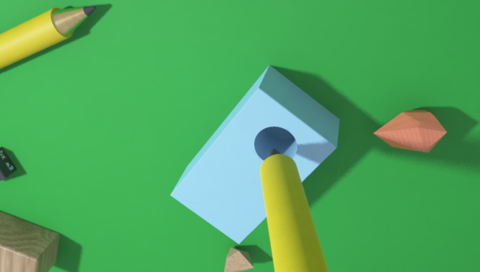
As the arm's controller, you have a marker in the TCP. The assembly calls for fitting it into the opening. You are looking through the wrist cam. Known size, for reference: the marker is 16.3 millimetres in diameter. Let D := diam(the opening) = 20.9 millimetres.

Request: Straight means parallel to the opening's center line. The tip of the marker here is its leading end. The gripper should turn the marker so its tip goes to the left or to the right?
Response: So the tip goes to the right.
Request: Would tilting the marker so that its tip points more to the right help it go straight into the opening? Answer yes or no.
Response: yes
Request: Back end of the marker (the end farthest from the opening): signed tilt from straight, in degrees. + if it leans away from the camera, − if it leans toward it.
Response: -7.2°
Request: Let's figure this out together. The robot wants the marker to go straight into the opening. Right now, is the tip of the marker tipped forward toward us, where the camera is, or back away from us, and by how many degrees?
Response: Back away from us, 7.2 degrees.
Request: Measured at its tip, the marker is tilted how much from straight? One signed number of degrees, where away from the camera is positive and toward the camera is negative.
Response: +7.2°
